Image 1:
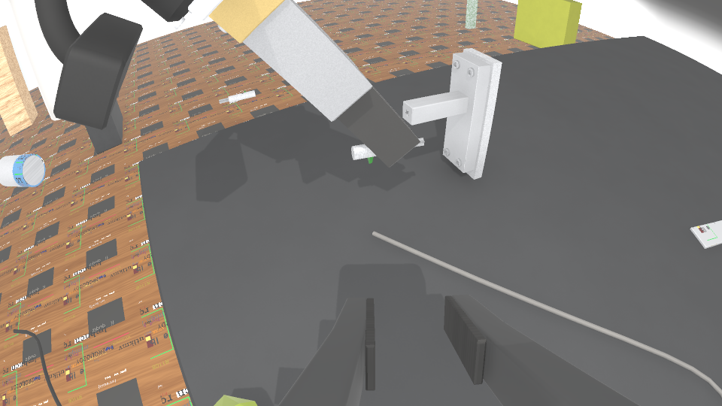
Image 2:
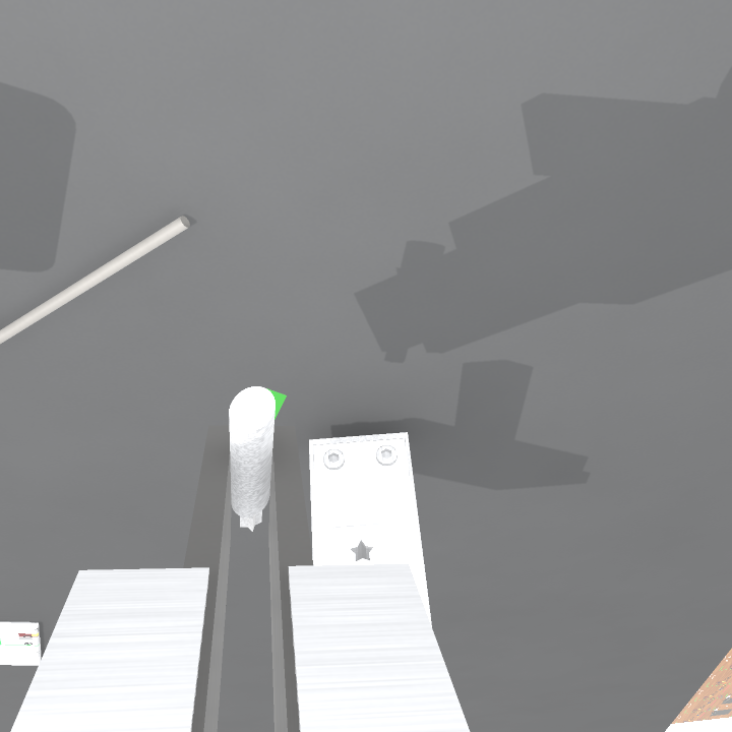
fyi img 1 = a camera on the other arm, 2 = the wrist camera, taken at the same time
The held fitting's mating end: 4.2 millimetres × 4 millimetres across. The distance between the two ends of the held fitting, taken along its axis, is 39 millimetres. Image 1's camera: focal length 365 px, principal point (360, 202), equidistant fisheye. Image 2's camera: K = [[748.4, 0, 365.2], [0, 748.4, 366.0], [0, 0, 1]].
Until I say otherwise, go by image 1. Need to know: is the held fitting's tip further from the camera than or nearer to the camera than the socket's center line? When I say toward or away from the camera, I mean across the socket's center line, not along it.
Nearer

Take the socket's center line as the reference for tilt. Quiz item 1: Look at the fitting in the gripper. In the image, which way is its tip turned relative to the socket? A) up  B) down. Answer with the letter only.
B

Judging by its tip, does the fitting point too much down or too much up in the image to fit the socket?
down

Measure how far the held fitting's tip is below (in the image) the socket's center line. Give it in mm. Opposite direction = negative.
17.4

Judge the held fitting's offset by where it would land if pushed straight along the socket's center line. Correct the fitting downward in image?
No

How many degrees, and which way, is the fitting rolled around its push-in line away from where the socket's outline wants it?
22.8° clockwise.

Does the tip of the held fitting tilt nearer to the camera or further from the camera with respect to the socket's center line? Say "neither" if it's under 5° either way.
Nearer

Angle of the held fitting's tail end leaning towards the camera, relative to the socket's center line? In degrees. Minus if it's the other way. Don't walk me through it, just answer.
-7.6

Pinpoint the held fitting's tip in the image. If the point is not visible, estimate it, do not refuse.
(423, 141)

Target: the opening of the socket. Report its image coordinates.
(407, 113)

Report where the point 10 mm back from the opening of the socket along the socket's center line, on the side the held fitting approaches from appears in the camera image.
(391, 116)

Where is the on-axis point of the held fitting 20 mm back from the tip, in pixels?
(388, 147)

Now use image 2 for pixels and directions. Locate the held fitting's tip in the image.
(250, 521)

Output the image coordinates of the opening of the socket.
(362, 551)

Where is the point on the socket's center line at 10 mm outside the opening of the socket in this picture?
(360, 529)

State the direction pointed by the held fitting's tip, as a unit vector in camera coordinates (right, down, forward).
[-0.13, 0.60, 0.79]

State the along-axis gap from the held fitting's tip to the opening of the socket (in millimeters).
1.8

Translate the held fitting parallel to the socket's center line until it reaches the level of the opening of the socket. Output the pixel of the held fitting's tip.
(251, 525)

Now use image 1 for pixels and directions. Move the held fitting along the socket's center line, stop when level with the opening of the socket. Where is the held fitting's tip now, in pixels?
(426, 140)

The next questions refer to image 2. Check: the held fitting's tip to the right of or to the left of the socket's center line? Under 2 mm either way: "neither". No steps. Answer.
Left

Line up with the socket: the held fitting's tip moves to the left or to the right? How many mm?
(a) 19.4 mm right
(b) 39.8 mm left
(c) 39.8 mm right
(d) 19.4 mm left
a
